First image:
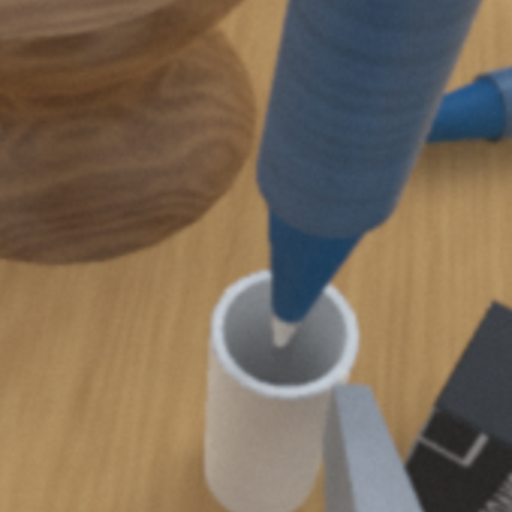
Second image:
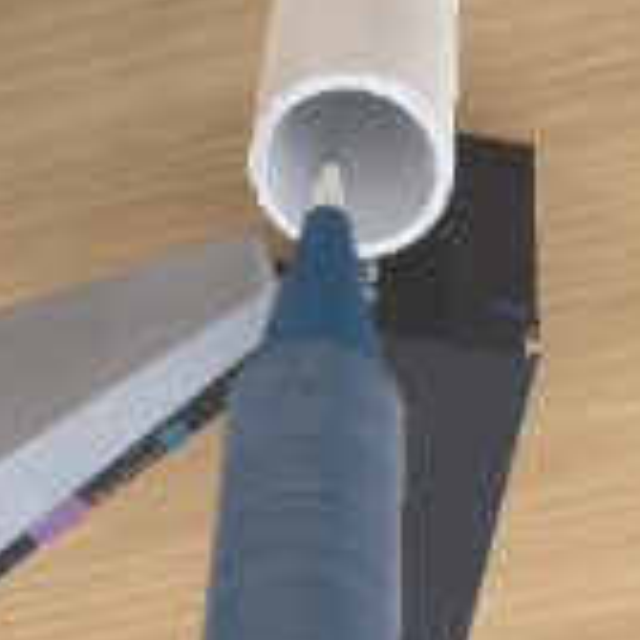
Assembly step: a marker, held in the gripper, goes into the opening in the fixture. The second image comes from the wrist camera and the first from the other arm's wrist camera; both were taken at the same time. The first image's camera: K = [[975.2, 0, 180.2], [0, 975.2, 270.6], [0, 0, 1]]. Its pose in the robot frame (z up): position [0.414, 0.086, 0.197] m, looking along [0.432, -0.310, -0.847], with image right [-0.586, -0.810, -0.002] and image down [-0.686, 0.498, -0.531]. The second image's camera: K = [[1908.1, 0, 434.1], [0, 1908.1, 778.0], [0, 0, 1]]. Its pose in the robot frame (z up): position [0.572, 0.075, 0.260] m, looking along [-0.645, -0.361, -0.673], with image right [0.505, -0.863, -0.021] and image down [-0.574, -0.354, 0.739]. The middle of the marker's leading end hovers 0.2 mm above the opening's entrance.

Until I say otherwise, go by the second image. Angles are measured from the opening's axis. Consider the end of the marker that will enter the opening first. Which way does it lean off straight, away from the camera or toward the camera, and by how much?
Toward the camera, 3°

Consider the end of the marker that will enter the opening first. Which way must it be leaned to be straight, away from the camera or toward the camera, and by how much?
Away from the camera, 3°

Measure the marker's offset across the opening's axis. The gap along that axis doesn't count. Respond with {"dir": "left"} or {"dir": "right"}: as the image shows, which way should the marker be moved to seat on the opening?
{"dir": "right"}

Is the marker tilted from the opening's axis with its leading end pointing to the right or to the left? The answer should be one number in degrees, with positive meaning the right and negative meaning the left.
-1
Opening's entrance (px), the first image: [284, 330]
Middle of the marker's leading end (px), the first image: [279, 341]
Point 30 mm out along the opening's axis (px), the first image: [304, 223]
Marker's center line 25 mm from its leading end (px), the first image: [305, 256]
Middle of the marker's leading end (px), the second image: [330, 170]
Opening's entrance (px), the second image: [350, 169]
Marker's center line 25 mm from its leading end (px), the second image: [322, 303]
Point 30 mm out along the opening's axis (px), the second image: [336, 319]
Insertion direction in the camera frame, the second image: [0.02, -0.74, 0.67]
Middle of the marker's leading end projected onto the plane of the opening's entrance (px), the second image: [330, 169]
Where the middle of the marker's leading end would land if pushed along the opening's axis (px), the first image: [279, 342]
